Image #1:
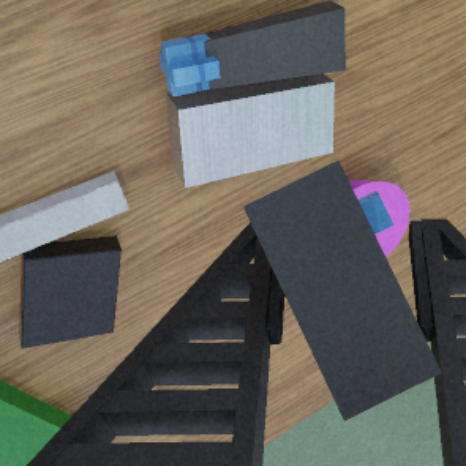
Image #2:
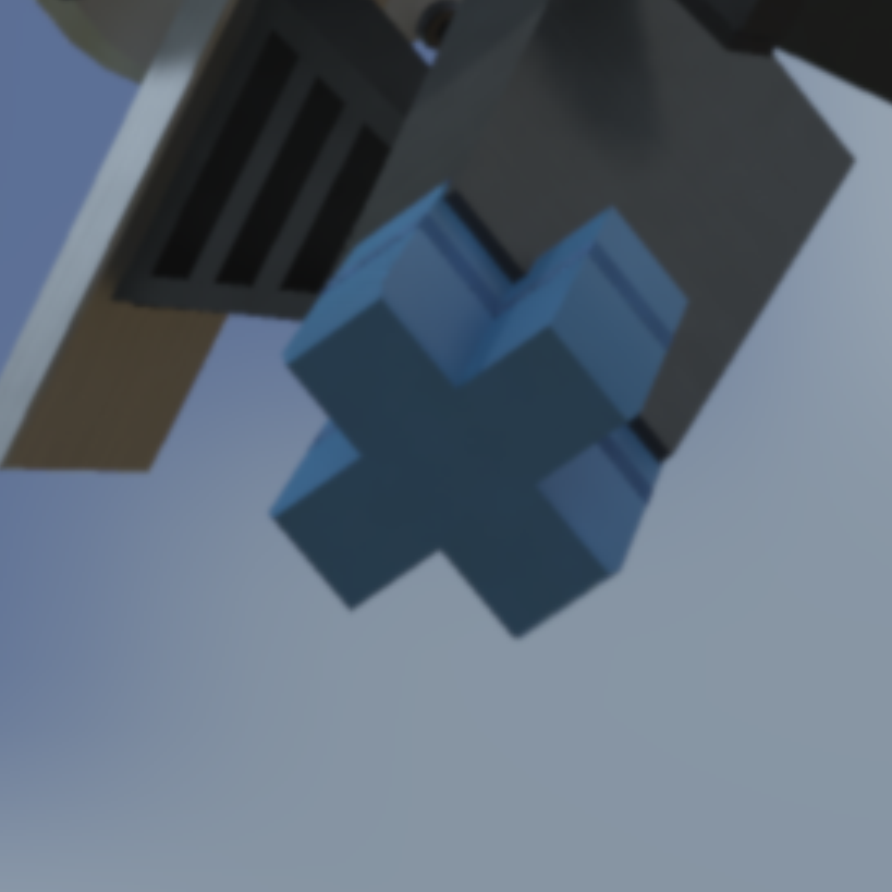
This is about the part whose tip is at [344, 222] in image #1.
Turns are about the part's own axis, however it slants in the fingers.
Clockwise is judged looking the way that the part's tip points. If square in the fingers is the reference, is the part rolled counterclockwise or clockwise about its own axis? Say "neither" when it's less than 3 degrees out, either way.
counterclockwise
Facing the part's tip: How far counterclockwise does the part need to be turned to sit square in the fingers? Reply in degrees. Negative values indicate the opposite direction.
24.8
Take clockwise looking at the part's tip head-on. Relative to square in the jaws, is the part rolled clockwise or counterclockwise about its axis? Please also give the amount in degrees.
clockwise, 24.8 degrees
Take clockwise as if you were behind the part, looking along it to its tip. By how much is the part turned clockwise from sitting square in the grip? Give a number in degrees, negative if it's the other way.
-24.8
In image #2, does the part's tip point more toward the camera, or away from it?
toward
